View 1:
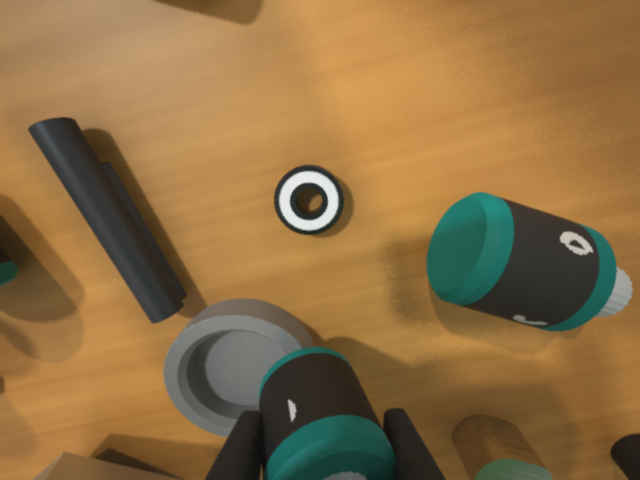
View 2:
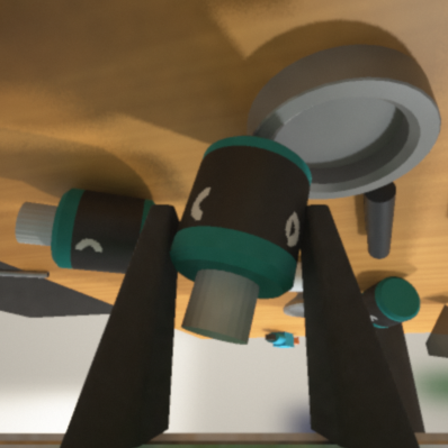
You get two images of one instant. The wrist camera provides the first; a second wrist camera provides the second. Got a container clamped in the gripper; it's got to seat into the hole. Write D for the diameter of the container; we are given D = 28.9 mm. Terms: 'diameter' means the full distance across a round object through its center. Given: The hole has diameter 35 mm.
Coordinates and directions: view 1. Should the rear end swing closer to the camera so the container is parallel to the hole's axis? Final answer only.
no
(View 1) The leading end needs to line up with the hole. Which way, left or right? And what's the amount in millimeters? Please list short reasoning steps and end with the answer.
Leading end at x=307, y=384, hole at x=239, y=382
Gap along the axis ≈ 3.0 mm
Pushed straight in, it lands at x=307, y=376
Its miss has a component of 65.2 px right
Scale that way ≈ 3.2 px/mm
Offset = 65.2 / 3.2 = 20.4 mm
Answer: left, 20.4 mm
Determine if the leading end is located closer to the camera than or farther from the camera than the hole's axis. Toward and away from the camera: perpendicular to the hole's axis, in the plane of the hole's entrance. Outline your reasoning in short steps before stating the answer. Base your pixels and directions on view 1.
View 1: leading end at x=307, y=384, hole at x=239, y=382
View 2: leading end at x=257, y=167, hole at x=338, y=154
Let g be the gap along the axis, d the offset away from view 1's camera, and s the offset to the right in view 1
s ≈ 20.4 mm
In view 1 it looks -4.4 mm out along the axis: 0.71 g + 0.7 d - 0.1 s = -4.4
In view 2 it looks -0.9 mm out along the axis: 0.81 g - 0.5 d - 0.32 s = -0.9
Solving: g = 3.0 mm, d = -6.4 mm
Answer: closer
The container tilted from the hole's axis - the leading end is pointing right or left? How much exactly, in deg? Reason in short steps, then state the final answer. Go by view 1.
Leading end at x=307, y=384
20 mm back along its center line: x=323, y=445
If it were straight, that would be at x=303, y=448
The difference has a component of 18.5 px right
At about 4.16 px/mm, that's 18.5 / 4.16 = 4.4 mm
Its rear end leans asin(4.4 / 20) = 13° that way, so its leading end points left
Answer: left, 13 degrees
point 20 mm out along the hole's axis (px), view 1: x=219, y=443
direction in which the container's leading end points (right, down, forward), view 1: [-0.23, -0.28, 0.93]
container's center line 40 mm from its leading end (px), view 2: x=218, y=318
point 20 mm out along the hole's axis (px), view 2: x=349, y=221
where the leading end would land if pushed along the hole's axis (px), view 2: x=257, y=158
